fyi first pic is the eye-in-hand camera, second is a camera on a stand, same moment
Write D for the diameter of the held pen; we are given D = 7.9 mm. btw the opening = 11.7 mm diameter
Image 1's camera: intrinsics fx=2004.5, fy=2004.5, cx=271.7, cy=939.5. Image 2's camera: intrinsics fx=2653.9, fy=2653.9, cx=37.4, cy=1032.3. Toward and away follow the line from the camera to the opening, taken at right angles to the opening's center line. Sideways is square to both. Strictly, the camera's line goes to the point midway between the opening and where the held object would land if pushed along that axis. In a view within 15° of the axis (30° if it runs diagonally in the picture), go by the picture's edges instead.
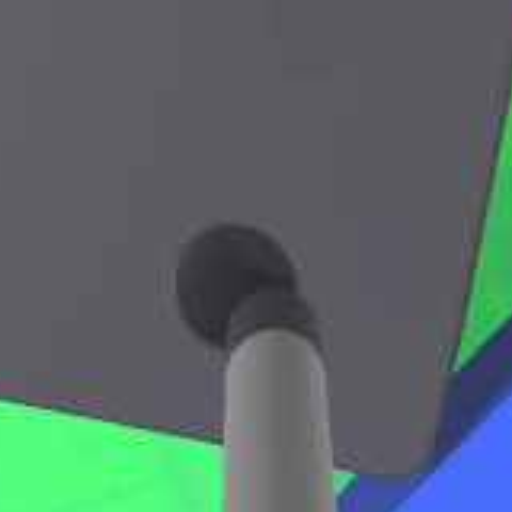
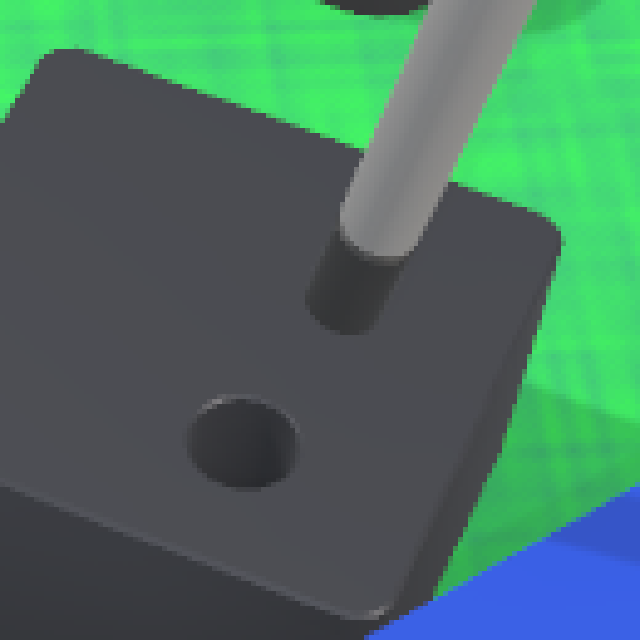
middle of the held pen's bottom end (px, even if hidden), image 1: (274, 331)
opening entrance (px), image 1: (234, 289)
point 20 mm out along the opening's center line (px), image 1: (195, 351)
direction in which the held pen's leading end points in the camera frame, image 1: [-0.01, -0.55, 0.83]
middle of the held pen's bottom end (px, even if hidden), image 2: (341, 307)
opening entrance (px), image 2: (244, 442)
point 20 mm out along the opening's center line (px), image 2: (264, 313)
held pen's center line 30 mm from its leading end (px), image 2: (440, 94)
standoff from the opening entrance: 20.7 mm
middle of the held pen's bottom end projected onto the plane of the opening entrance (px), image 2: (314, 440)
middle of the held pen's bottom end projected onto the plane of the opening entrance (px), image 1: (308, 267)
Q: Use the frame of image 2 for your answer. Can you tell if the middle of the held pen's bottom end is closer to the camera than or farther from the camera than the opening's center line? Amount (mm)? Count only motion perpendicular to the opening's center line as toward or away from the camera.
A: farther, 1.7 mm
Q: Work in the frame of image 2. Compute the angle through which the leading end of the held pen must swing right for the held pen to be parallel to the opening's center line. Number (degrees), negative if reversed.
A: 9
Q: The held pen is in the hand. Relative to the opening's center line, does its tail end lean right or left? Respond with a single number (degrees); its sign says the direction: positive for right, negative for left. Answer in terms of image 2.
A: 9
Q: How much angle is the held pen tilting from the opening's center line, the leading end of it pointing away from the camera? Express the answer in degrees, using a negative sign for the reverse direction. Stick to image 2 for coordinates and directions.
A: 1
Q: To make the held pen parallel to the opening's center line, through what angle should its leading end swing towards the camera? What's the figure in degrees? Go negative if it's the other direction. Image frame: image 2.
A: 1
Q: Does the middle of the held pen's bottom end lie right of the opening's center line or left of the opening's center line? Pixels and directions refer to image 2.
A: right
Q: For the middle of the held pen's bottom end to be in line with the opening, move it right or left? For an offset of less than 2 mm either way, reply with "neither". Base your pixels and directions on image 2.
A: left
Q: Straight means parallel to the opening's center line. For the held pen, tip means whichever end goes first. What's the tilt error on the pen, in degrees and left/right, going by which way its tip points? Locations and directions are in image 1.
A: 8° left
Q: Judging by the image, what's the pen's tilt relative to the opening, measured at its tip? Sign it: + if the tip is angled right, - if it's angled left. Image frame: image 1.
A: -8°
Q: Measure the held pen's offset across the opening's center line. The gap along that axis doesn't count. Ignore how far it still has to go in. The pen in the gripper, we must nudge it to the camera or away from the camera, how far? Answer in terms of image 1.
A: Away from the camera, 5.6 mm.
